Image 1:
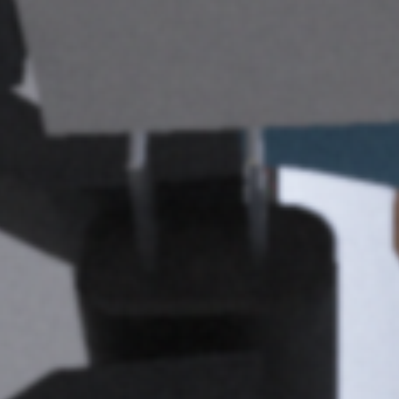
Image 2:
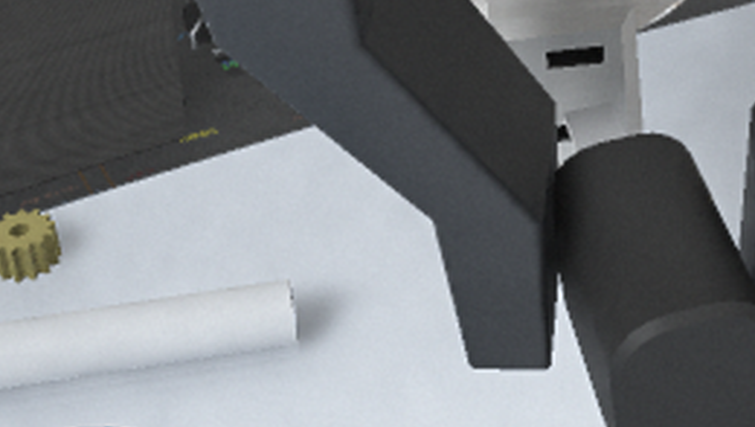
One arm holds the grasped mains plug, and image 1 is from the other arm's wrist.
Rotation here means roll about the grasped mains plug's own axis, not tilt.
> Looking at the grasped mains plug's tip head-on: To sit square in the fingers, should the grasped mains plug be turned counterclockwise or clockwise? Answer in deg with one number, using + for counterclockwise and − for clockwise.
5
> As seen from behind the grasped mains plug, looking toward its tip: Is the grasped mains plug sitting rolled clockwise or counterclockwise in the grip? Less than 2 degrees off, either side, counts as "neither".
counterclockwise
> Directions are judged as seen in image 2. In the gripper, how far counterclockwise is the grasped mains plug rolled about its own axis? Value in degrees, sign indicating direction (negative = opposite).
5
